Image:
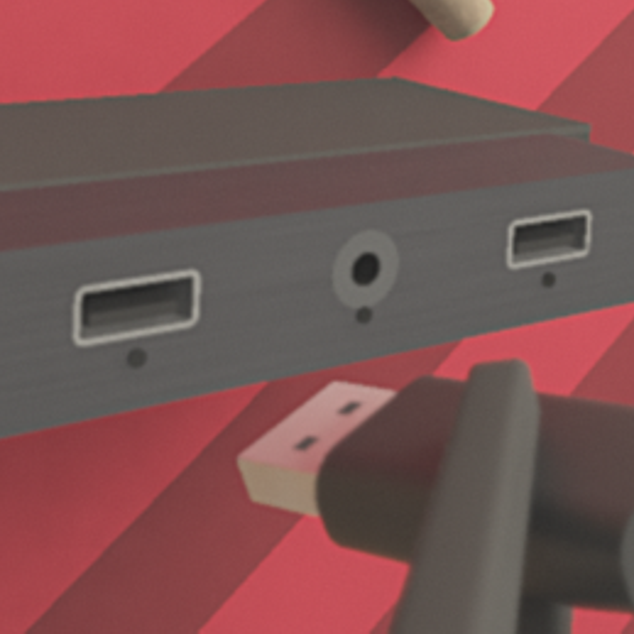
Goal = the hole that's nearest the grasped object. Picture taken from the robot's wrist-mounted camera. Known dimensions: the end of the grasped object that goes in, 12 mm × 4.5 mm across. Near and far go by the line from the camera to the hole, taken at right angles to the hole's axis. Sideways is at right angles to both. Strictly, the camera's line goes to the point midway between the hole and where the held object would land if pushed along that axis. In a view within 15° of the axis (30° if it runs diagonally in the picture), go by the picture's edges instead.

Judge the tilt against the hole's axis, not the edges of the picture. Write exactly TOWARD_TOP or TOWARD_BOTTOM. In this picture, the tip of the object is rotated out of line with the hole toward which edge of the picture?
TOWARD_BOTTOM
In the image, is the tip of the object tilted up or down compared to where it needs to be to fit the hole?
down
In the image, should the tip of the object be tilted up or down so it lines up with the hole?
up
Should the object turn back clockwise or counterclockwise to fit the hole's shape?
clockwise
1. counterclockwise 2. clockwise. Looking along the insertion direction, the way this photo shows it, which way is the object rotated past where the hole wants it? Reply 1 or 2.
1
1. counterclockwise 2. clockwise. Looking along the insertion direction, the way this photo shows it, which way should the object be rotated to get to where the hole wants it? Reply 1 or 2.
2
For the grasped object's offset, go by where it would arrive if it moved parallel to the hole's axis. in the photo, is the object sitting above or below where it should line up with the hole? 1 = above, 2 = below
2
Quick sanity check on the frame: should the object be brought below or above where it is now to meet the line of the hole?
Above
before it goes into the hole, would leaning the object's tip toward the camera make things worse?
yes
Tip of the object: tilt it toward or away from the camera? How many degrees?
Away, 2.2°
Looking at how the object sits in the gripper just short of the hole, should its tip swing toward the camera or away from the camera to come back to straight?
Its tip should swing 2.2° away from the camera.
